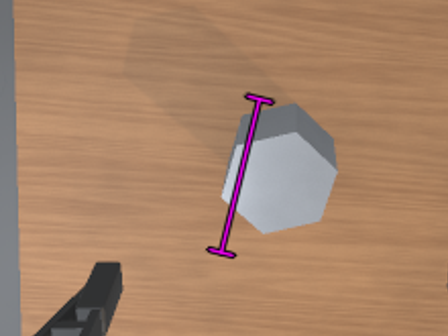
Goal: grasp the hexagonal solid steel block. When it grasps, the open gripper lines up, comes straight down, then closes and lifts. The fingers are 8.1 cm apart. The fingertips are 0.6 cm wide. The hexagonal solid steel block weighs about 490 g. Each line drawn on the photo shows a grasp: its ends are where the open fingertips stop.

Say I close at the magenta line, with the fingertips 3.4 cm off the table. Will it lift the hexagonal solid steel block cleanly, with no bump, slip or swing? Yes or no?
No
